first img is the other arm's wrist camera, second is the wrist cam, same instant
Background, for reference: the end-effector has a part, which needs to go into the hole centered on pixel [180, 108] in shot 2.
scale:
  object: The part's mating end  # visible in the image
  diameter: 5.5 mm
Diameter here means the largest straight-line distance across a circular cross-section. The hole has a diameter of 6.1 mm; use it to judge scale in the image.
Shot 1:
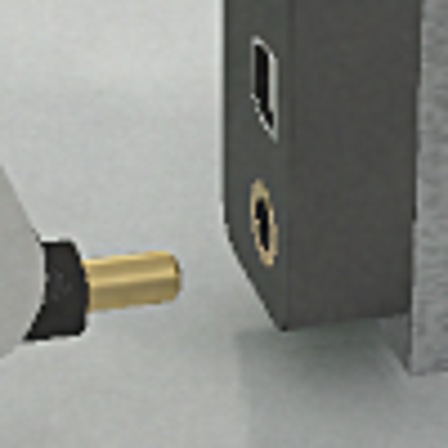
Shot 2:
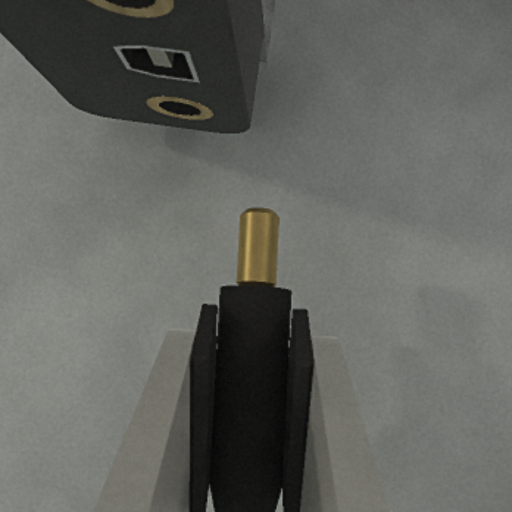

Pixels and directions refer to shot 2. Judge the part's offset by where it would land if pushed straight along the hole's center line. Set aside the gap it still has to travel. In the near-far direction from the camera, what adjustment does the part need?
Move it farther from the camera.
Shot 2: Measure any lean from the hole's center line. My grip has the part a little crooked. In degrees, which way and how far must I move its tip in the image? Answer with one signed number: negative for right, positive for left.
-5°
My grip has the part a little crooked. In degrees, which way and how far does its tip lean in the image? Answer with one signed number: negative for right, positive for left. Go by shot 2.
5°
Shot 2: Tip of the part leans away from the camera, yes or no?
Yes
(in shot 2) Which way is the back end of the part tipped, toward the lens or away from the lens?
Toward the lens
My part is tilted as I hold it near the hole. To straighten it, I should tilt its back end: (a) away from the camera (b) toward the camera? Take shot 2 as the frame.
a
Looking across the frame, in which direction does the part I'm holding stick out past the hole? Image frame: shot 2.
To the right.
